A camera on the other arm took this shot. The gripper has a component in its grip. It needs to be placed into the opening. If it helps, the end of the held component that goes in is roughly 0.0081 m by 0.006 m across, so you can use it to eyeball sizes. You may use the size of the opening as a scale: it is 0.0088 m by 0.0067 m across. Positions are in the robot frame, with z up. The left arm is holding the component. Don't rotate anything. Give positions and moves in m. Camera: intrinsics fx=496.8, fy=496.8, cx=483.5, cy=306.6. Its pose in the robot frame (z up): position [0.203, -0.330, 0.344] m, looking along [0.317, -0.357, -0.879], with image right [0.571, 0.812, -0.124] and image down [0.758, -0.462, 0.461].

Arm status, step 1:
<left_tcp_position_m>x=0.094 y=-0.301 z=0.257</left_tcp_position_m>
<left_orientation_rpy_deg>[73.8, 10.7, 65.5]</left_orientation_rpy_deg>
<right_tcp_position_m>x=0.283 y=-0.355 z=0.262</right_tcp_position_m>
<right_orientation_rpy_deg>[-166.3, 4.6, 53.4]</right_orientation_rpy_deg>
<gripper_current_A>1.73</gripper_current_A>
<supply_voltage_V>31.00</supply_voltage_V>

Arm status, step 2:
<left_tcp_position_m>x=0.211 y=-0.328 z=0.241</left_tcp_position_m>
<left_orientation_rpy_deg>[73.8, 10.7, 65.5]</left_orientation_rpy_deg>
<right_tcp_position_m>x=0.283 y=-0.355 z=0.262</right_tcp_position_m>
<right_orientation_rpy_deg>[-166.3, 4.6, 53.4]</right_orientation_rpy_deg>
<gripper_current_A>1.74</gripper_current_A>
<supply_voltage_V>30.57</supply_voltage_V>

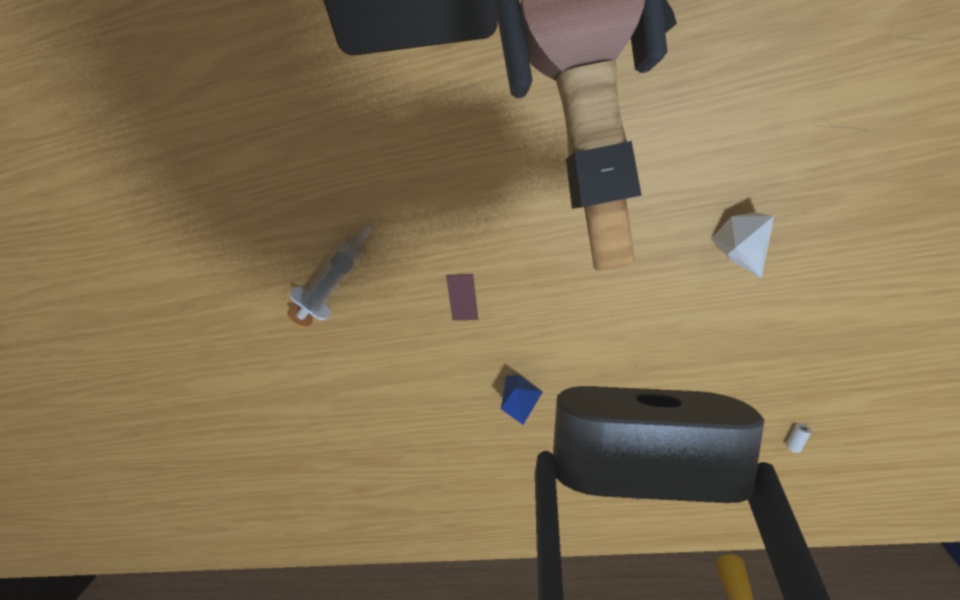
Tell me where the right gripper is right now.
x=0.283 y=-0.355 z=0.262
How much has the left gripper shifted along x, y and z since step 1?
x=0.117 y=-0.027 z=-0.016
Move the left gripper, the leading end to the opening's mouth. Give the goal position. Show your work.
Now at x=0.211 y=-0.328 z=0.241
Move by x=0.030 y=-0.006 z=0.005
x: 0.211 + 0.030 = 0.241
y: -0.328 - 0.006 = -0.334
z: 0.241 + 0.005 = 0.246
So: x=0.241 y=-0.334 z=0.246
